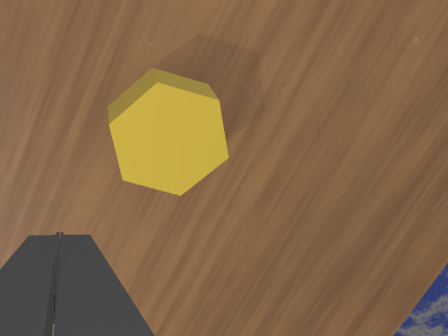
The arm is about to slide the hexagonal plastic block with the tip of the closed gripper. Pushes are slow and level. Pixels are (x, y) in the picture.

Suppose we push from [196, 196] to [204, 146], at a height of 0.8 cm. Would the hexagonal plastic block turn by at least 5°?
Yes
